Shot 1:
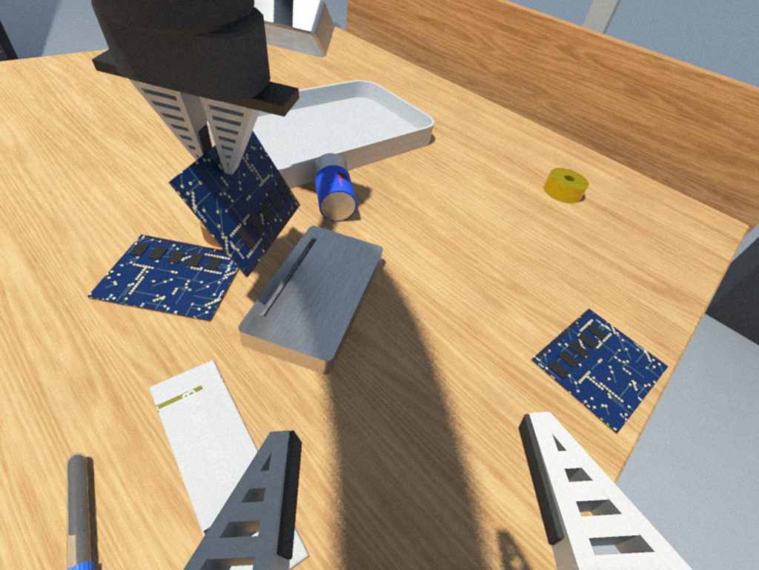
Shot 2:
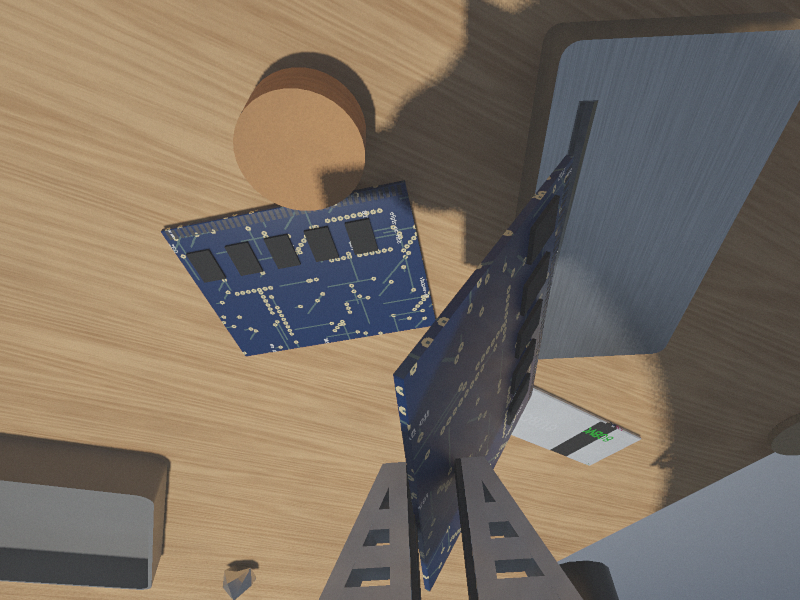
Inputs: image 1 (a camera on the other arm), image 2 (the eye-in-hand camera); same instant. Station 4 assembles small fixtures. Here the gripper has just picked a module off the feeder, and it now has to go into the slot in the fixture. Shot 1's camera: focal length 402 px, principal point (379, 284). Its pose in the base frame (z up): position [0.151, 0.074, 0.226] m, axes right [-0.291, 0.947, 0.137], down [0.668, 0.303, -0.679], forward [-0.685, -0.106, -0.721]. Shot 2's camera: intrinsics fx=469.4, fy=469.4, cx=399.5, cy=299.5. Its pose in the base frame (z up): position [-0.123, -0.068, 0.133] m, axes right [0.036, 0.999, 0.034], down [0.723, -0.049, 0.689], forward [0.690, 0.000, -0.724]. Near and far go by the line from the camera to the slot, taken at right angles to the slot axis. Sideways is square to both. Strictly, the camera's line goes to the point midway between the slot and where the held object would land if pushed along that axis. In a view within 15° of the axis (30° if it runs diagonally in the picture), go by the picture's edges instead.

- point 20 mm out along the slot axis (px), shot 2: (575, 282)
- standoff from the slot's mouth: 0.0280 m
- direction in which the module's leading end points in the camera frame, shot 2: [0.54, -0.60, 0.59]
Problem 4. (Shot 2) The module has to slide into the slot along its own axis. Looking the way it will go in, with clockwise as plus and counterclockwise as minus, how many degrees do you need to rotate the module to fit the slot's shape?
+3°
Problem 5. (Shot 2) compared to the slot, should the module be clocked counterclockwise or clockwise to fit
clockwise
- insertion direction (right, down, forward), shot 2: [-0.03, -0.69, 0.72]
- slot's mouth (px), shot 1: (291, 272)
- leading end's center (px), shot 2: (545, 300)
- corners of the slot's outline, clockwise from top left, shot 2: (581, 104), (594, 103), (538, 330), (529, 331)
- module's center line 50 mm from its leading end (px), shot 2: (458, 447)
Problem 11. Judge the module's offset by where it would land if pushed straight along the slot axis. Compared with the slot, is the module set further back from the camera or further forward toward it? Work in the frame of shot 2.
Further forward
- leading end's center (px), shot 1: (276, 237)
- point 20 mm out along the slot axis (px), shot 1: (290, 252)
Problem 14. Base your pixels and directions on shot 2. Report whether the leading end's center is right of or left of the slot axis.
left
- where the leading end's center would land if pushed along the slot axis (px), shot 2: (522, 238)
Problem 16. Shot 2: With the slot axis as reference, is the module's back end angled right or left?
left
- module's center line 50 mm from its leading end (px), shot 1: (229, 172)
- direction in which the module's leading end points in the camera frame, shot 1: [0.43, 0.73, 0.54]
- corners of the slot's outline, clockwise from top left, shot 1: (312, 237), (316, 239), (264, 315), (260, 313)
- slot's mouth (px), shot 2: (555, 239)
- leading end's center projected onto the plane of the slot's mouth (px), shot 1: (278, 267)
